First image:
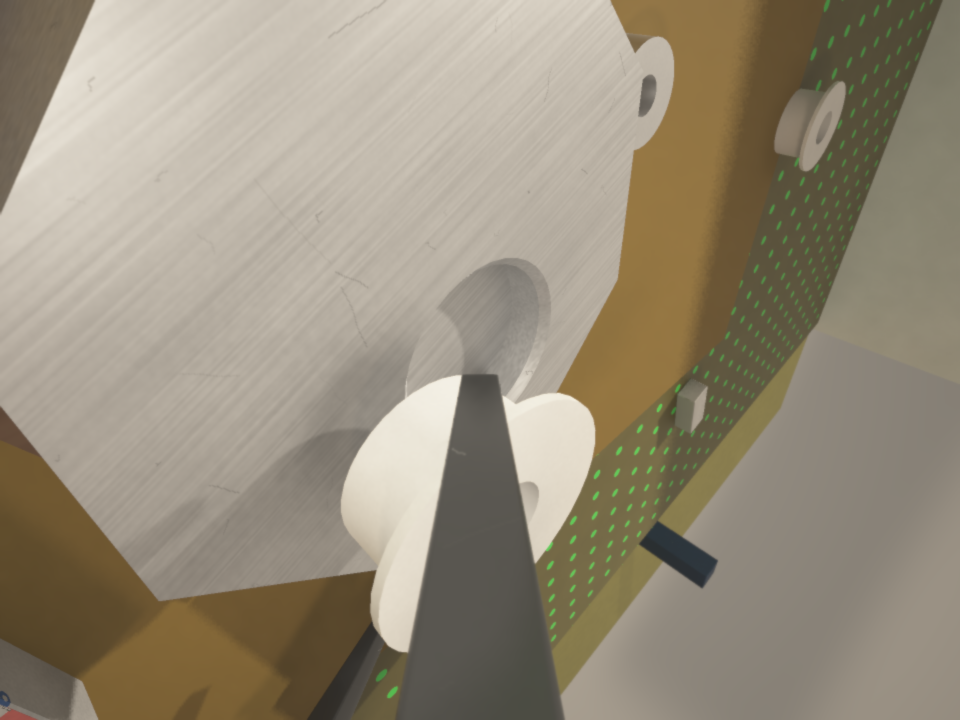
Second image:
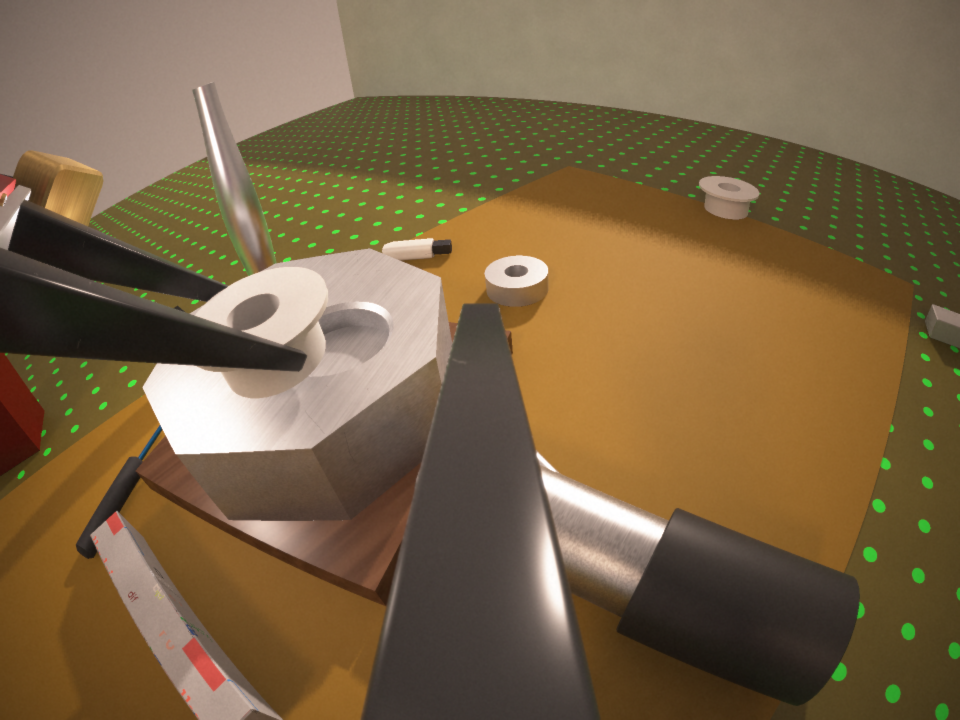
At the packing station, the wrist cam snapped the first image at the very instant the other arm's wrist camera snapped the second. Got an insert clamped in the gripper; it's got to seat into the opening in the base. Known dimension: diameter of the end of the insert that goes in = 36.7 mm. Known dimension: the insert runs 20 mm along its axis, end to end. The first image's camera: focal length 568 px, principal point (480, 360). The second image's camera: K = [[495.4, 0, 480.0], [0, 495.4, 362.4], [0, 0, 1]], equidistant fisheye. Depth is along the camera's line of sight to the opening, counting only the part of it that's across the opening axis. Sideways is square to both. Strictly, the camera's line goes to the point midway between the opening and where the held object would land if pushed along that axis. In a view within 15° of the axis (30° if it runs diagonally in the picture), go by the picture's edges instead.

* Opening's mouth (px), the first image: (485, 356)
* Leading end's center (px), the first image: (426, 461)
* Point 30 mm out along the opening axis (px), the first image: (601, 424)
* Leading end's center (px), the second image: (274, 357)
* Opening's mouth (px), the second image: (335, 335)
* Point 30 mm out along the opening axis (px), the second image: (312, 266)
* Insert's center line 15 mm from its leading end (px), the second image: (258, 323)
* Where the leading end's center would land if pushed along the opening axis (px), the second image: (284, 378)
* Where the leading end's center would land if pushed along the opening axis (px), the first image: (395, 436)

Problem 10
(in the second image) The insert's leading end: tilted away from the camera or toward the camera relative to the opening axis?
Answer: Away

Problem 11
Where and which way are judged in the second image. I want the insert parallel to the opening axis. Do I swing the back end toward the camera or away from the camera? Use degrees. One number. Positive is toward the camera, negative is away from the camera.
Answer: -2

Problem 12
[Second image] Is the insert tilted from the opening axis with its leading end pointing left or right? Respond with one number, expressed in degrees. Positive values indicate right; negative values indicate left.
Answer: 1

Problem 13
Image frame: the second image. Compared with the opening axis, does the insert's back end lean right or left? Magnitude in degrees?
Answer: Left, 1 degree

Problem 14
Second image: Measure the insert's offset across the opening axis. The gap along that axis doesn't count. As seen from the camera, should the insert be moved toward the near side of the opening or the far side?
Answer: far
